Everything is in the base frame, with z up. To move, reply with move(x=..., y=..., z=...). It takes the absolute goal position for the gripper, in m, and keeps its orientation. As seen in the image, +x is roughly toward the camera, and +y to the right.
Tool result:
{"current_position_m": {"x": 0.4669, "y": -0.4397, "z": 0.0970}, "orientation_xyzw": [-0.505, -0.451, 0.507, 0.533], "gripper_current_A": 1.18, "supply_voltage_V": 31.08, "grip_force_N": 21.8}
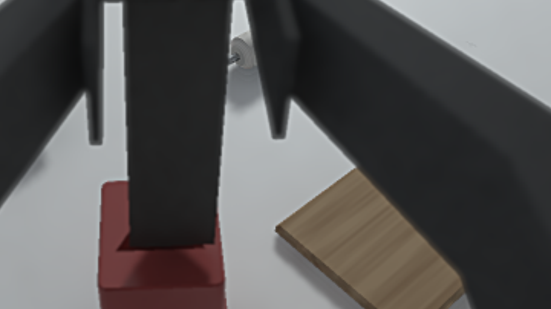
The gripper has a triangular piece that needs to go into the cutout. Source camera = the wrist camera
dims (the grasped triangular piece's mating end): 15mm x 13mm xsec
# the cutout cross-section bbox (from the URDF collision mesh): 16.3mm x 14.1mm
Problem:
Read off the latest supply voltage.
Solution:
31.08 V
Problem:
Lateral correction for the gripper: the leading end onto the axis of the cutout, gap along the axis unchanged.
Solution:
move(x=0.4653, y=-0.4416, z=0.0970)
